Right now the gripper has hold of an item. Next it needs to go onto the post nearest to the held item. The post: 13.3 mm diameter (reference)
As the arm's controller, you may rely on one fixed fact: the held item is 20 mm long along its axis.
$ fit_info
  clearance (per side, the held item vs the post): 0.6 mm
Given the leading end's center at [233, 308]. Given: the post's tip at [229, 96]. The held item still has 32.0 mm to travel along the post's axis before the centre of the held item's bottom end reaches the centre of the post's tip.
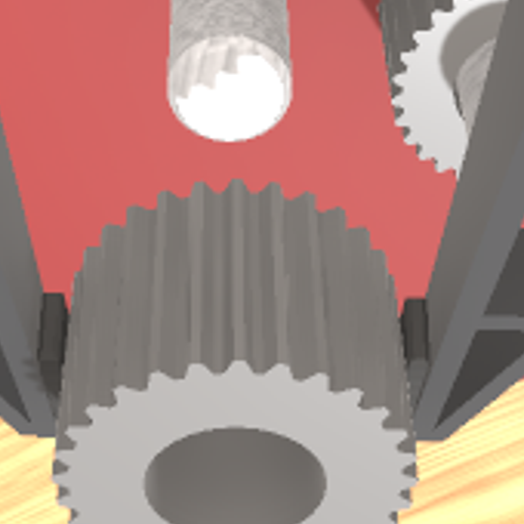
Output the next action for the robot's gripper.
It's lined up and straight, so slide it straight on.
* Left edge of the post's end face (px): [176, 96]
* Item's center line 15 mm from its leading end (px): [234, 436]
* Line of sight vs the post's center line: 35°
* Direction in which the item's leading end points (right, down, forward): [0.00, -0.76, 0.65]
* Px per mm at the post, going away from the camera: 8.0
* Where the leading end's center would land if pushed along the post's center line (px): [231, 96]
